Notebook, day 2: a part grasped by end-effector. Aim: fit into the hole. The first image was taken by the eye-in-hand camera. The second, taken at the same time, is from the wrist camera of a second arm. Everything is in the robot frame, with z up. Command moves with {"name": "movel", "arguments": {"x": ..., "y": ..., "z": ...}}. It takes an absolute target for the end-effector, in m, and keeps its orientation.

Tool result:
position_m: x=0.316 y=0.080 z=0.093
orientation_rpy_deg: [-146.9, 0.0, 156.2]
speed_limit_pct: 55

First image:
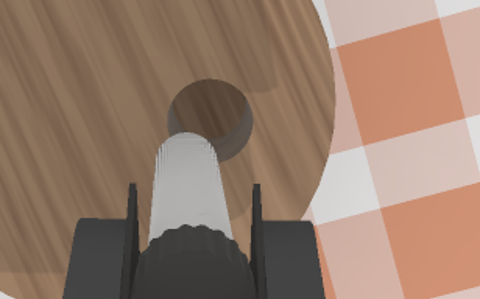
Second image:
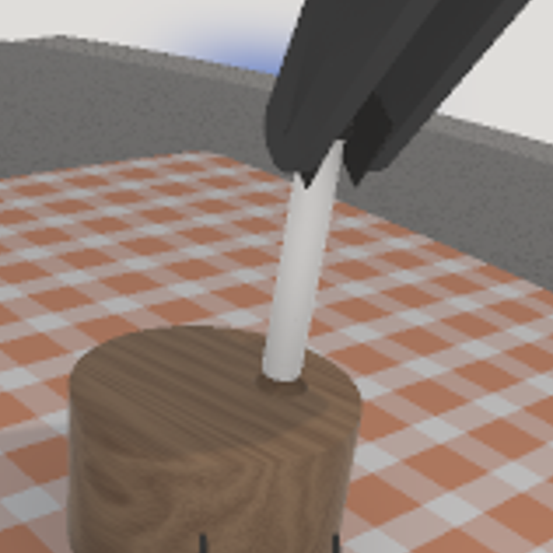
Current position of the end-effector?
x=0.316 y=0.080 z=0.093
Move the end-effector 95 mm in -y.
{"name": "movel", "arguments": {"x": 0.316, "y": -0.015, "z": 0.093}}
